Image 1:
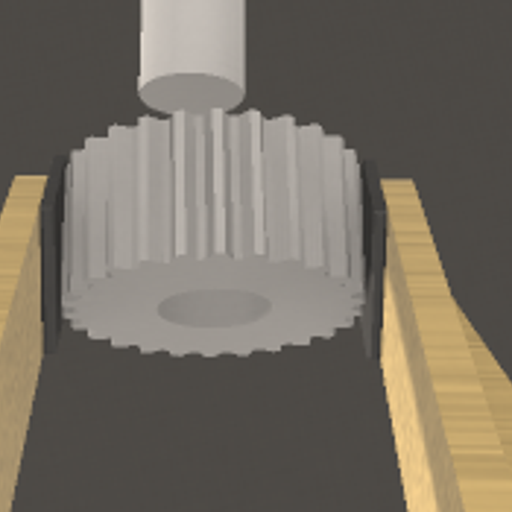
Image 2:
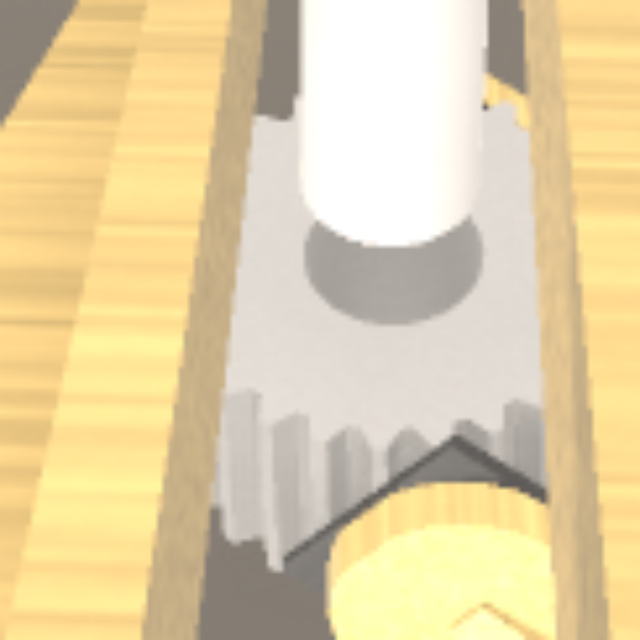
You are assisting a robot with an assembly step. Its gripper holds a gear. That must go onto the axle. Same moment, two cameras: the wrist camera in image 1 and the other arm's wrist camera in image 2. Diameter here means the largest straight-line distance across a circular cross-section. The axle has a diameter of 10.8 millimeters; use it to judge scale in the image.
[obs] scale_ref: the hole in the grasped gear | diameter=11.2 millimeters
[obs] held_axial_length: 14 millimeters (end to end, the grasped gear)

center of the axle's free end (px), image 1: (191, 95)
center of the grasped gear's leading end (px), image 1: (211, 173)
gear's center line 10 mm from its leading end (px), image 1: (213, 267)
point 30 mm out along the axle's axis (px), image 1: (185, 381)
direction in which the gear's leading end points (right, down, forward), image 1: [-0.02, -0.89, 0.45]
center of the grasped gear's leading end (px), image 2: (393, 253)
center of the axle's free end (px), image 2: (389, 179)
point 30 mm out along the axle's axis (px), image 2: (380, 504)
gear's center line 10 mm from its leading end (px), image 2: (395, 358)
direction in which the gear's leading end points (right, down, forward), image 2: [-0.01, -0.80, -0.60]
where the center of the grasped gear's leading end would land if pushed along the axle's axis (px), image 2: (396, 152)
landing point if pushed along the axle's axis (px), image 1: (212, 93)

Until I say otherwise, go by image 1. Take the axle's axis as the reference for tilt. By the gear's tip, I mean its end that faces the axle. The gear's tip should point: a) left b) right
b

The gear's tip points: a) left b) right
a

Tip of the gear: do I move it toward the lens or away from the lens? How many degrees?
Toward the lens, 2.1°

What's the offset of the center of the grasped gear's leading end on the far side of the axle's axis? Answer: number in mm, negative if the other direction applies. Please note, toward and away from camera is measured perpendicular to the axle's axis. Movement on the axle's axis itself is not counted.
-0.5

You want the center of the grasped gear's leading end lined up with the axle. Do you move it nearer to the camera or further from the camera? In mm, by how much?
0.5 mm further
